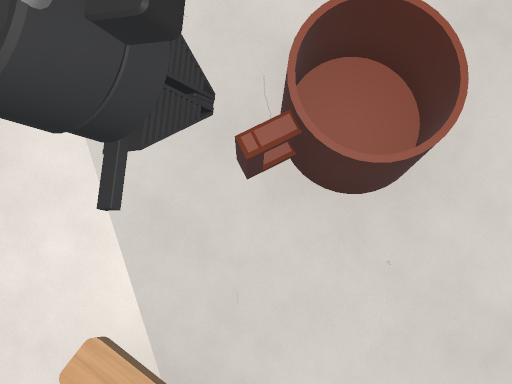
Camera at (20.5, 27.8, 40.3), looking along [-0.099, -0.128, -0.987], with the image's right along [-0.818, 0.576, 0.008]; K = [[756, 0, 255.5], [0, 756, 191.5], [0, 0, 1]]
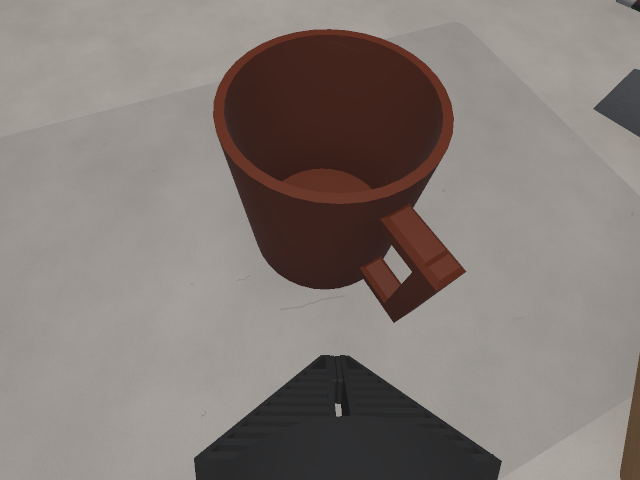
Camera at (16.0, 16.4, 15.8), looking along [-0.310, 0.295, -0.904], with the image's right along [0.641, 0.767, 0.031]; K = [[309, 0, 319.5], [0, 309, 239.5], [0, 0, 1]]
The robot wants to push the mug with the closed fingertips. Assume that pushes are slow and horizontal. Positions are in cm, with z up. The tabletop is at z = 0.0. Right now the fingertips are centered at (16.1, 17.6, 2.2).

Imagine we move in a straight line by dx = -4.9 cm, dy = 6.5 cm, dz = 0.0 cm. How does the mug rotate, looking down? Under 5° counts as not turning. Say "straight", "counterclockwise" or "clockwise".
counterclockwise

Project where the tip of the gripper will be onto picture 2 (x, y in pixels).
(367, 202)

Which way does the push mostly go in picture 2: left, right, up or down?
up

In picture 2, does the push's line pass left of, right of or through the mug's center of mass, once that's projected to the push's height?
Right of it

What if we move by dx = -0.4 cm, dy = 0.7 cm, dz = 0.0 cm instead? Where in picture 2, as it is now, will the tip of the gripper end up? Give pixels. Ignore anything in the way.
(340, 346)
